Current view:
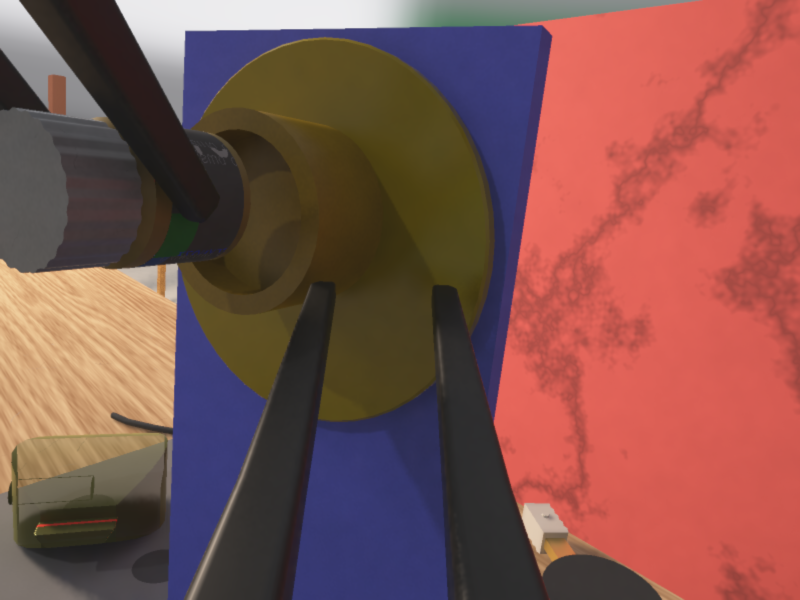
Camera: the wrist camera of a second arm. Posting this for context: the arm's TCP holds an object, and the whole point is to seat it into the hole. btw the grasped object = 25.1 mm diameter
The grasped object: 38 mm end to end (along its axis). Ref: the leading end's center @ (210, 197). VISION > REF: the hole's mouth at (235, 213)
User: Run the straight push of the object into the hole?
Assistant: Yes. It's lined up and straight, so push it straight in.
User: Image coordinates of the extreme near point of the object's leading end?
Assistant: (249, 197)
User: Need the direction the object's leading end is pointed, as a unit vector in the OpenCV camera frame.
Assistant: [0.47, -0.13, 0.87]
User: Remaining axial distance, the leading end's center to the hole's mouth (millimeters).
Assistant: 7.3 mm
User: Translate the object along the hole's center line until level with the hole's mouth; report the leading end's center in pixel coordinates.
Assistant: (235, 197)
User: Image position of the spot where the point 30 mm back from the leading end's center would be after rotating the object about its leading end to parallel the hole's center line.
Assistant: (66, 193)
